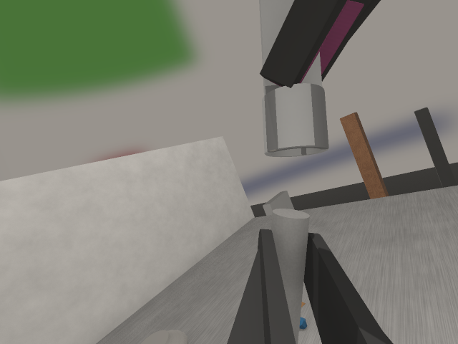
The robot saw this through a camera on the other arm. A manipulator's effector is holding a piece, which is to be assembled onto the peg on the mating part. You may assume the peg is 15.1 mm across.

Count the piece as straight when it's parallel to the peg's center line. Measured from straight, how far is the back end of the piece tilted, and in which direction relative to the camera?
6.8°, away from the camera

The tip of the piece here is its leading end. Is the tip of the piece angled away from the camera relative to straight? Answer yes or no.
no

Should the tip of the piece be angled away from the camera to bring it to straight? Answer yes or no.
yes

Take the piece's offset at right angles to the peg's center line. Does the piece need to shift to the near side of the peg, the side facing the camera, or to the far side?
far

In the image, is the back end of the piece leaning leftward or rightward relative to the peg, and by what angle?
Leftward, 8.1°

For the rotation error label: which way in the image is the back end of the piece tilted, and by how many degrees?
Left, 8.1°
